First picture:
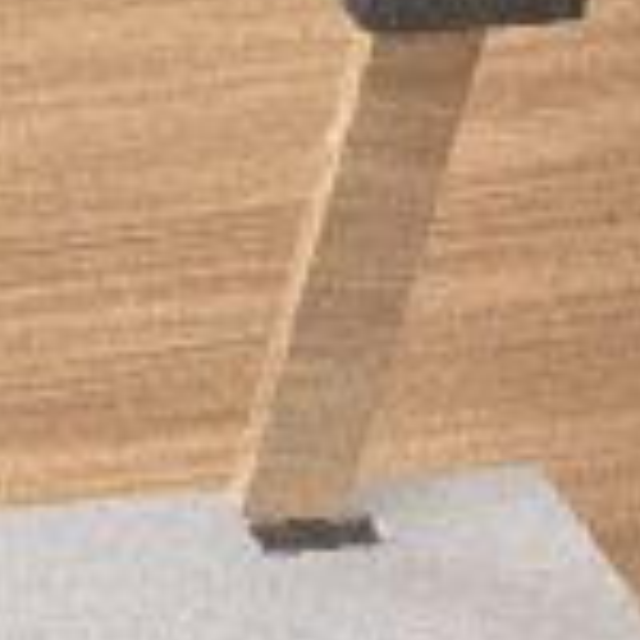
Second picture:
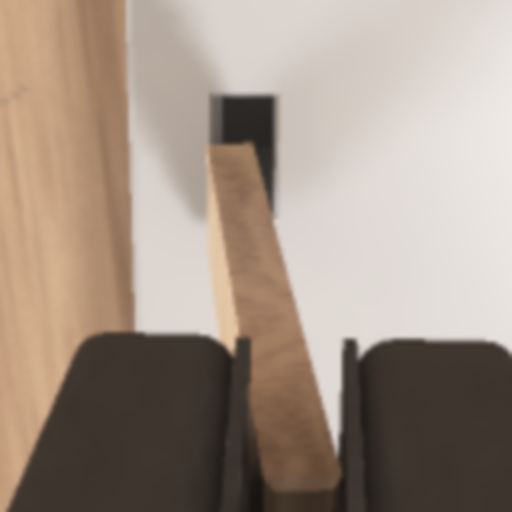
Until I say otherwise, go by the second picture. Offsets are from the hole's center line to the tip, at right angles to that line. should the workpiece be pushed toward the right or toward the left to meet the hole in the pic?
toward the right

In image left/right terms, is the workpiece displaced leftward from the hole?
Yes

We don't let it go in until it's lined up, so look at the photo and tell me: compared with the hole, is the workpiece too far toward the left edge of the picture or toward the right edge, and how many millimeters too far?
Toward the left edge, 1 mm

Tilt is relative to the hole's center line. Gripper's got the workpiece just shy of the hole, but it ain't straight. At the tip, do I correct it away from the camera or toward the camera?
Toward

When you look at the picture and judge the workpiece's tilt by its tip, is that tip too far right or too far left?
The tip is too far left.

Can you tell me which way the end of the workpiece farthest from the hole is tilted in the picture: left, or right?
Right

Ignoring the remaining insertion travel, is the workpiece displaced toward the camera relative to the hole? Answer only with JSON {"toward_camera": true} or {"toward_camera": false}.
{"toward_camera": false}
